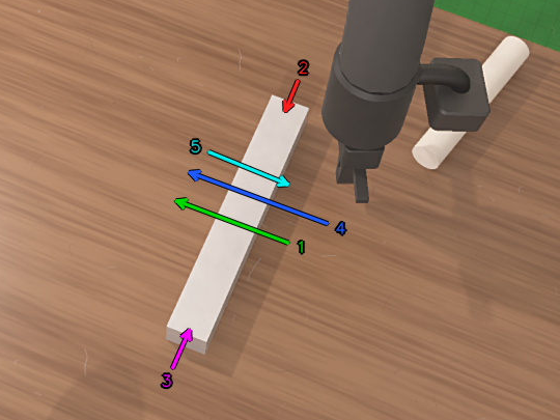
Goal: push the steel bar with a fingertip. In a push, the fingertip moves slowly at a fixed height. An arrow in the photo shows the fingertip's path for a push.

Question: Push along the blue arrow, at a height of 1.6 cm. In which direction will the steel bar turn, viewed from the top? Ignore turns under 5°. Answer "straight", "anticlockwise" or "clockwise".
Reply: anticlockwise

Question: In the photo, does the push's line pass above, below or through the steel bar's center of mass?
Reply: Above it

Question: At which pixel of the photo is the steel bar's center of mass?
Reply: (239, 219)

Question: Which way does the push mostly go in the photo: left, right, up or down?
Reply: left

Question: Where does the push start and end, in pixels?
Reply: From (327, 223) to (190, 172)
